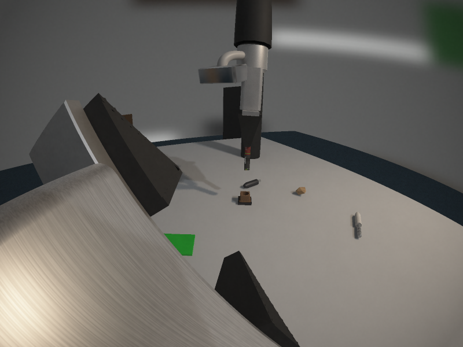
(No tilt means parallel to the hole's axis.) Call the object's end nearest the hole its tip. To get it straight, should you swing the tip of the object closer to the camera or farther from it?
farther
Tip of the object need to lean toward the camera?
No
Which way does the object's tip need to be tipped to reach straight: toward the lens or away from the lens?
Away from the lens, by 11°.
